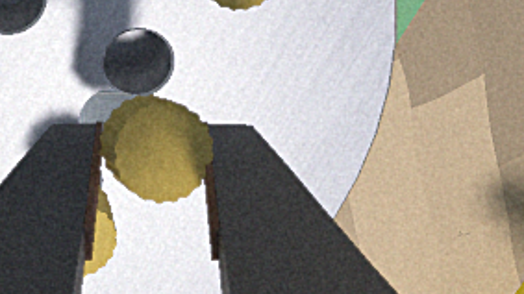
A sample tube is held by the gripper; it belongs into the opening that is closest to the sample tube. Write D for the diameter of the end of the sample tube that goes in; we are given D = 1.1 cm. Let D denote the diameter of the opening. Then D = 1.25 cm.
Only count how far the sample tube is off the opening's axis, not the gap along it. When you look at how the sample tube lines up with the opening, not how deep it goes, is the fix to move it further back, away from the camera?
No
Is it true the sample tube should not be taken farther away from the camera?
Yes
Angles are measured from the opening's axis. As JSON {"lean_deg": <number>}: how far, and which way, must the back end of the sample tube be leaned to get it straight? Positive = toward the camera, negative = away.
{"lean_deg": -14.8}
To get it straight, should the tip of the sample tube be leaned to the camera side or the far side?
Lean it 14.8° to the camera side.
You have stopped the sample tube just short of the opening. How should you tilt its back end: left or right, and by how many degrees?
Left, 10.1°
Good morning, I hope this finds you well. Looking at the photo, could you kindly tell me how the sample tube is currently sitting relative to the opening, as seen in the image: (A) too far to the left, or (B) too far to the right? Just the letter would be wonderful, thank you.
A
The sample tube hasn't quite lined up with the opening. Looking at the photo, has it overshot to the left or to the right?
It has overshot to the left.
